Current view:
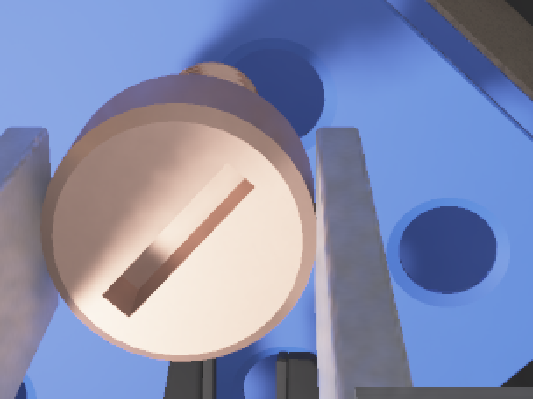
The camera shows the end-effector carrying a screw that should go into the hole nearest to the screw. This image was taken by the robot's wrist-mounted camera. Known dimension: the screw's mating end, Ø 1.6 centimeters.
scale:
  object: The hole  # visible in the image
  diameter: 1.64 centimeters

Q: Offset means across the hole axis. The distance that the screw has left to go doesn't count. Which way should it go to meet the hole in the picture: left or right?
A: Right
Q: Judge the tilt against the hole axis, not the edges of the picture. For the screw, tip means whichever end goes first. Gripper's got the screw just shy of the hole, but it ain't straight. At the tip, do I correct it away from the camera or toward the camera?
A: Toward
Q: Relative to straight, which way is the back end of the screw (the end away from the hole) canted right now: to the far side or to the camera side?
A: Camera side
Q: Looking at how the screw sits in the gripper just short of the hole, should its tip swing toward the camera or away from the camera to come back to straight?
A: Its tip should swing 6° toward the camera.
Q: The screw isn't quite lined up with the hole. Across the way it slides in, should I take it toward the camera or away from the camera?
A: toward
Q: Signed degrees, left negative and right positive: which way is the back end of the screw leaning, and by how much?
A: +2°
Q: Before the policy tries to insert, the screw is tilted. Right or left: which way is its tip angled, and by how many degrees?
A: Left, 2 degrees
